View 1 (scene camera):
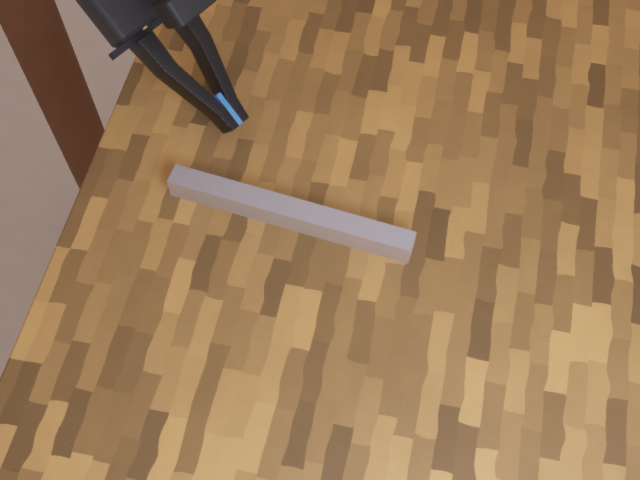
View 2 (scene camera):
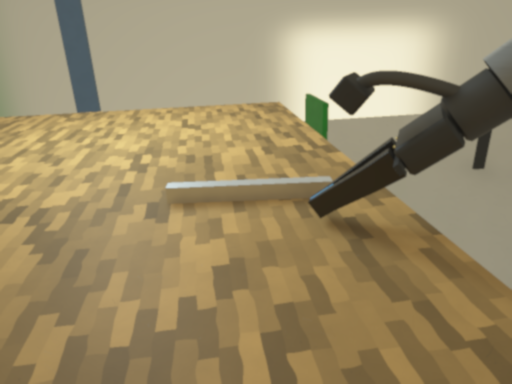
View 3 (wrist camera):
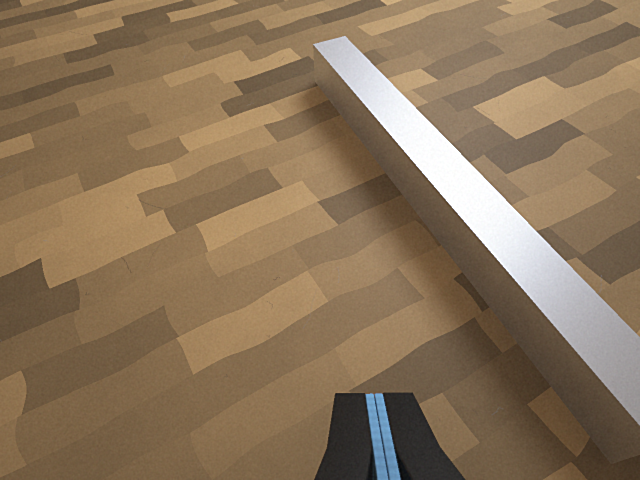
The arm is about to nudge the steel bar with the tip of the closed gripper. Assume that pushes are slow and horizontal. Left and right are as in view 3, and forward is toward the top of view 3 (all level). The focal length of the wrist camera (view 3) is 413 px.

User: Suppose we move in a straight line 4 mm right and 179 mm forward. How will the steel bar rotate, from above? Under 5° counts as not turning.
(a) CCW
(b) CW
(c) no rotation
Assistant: b

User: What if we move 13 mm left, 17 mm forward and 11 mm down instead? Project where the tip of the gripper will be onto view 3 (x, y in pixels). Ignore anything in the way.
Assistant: [327, 381]

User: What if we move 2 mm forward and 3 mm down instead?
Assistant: [372, 426]

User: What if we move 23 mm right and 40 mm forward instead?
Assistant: [434, 299]

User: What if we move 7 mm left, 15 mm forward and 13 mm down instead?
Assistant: [345, 389]
